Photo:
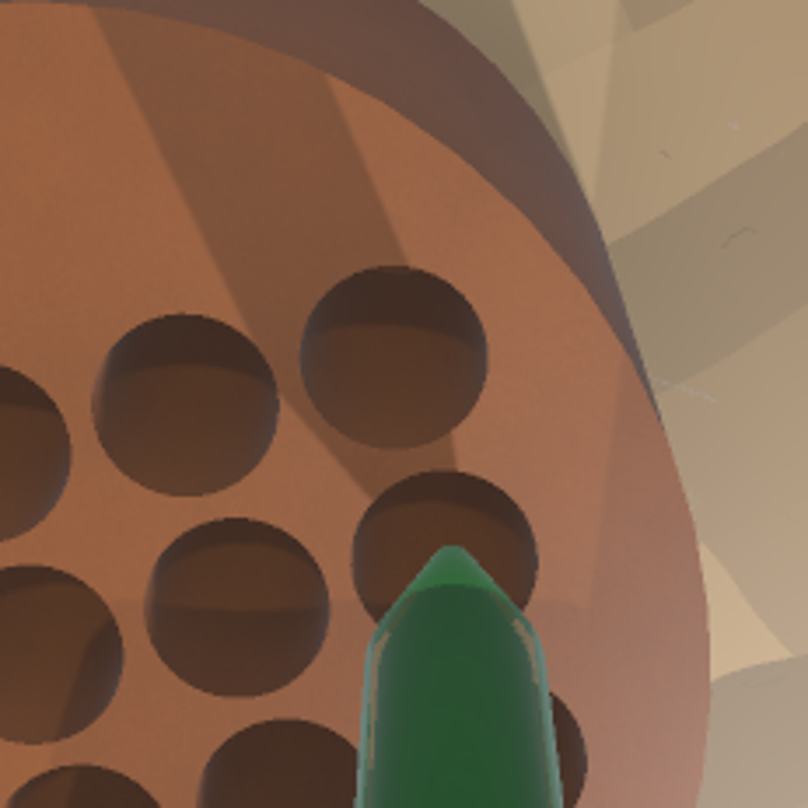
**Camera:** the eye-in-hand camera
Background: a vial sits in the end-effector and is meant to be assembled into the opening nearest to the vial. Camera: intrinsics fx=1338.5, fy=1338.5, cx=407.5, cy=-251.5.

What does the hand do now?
It's lined up and straight, so guide it straight in.
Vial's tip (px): (452, 564)
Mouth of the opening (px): (444, 561)
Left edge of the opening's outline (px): (350, 563)
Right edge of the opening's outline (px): (538, 559)
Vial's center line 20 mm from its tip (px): (455, 680)
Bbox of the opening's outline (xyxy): [351, 470, 537, 651]
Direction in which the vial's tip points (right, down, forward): [0.01, -0.05, 1.00]
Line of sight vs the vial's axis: 34°
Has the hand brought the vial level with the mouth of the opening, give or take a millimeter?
Yes
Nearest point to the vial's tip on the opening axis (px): (444, 562)
